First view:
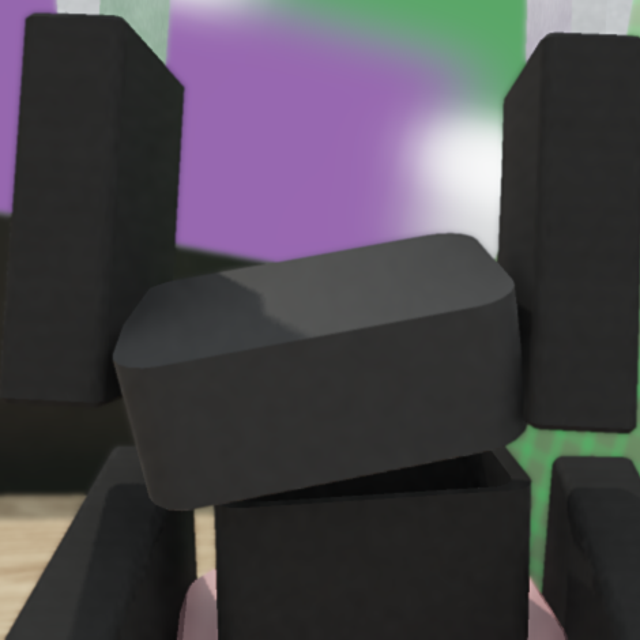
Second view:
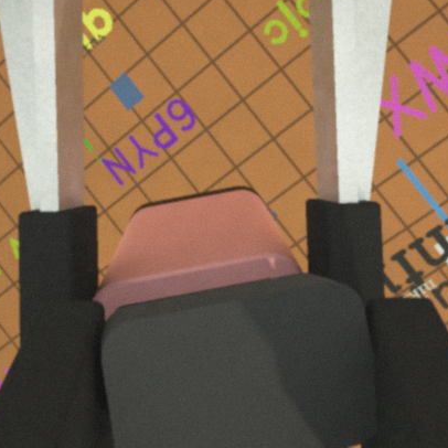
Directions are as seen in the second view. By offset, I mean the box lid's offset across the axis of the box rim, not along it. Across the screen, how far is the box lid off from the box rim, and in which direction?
2.9 mm to the right
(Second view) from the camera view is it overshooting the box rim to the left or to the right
to the right
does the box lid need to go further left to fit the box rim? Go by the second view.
yes
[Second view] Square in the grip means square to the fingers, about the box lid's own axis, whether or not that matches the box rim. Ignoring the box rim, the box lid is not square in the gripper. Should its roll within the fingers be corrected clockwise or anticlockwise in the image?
Clockwise
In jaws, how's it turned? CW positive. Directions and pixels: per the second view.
-9°
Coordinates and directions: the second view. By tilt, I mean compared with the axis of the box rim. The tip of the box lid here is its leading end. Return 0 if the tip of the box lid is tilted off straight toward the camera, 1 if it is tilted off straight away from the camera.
1
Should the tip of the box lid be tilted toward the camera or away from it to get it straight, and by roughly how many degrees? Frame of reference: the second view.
Toward the camera, 9°
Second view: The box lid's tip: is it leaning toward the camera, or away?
away
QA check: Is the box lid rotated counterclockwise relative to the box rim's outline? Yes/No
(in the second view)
No
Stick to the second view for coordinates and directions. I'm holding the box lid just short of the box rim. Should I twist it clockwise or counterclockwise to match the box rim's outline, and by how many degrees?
Counterclockwise, 2 degrees.
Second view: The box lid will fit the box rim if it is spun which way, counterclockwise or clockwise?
counterclockwise
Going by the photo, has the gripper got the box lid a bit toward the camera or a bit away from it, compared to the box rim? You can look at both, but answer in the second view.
A bit toward the camera, 4.4 mm.
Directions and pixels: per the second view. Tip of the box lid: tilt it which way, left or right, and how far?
8° to the right
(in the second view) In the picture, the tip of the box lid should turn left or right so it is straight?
right
